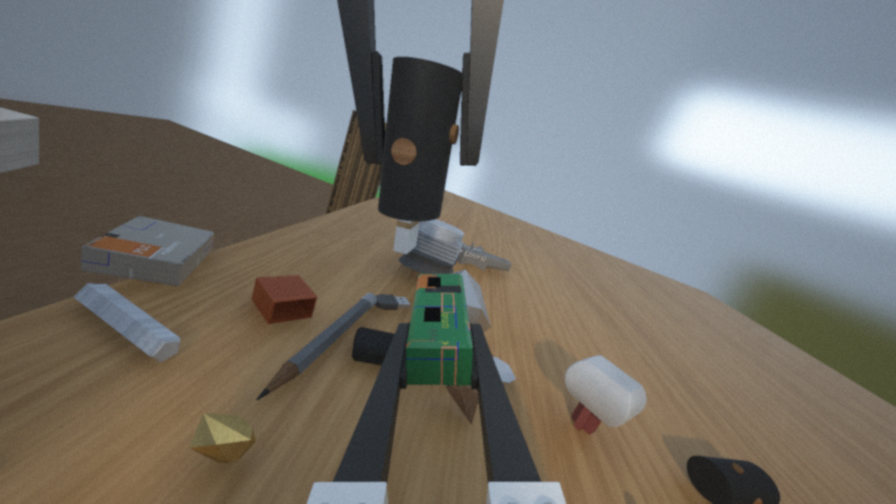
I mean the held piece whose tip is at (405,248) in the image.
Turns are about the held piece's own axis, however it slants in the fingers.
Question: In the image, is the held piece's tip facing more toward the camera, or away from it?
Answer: away
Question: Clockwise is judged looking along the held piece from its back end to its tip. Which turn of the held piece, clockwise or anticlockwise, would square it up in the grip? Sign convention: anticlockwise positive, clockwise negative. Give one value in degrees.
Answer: 13.1
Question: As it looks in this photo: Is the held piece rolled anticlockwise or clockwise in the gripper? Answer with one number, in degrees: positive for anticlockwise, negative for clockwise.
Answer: -13.1
